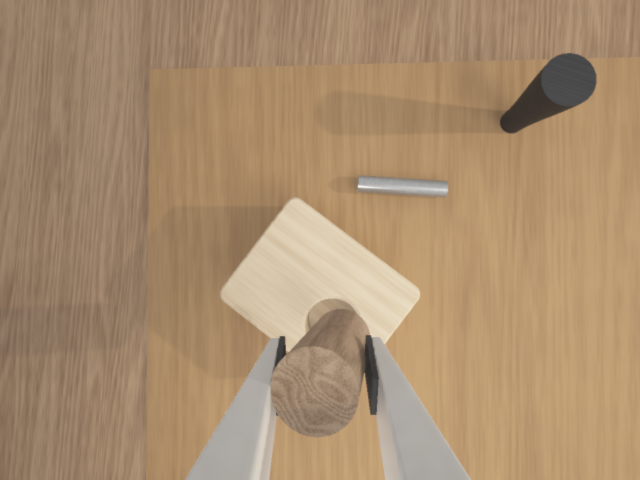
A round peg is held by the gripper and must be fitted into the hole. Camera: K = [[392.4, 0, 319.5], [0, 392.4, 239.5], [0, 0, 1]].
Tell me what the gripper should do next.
Tilt the round peg's tail end 7° right, pivoting on its tip. Move the round peg 0.0046 m left. Then guide it straight in.
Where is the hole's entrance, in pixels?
[332, 326]
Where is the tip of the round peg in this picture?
[341, 337]
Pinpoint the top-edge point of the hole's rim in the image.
[332, 298]
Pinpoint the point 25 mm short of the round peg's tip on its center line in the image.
[334, 352]
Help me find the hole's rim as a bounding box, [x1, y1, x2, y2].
[304, 298, 360, 354]
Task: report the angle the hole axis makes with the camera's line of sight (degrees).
11
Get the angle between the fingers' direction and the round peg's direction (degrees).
26
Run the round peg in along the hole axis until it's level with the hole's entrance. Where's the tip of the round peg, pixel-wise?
[341, 325]
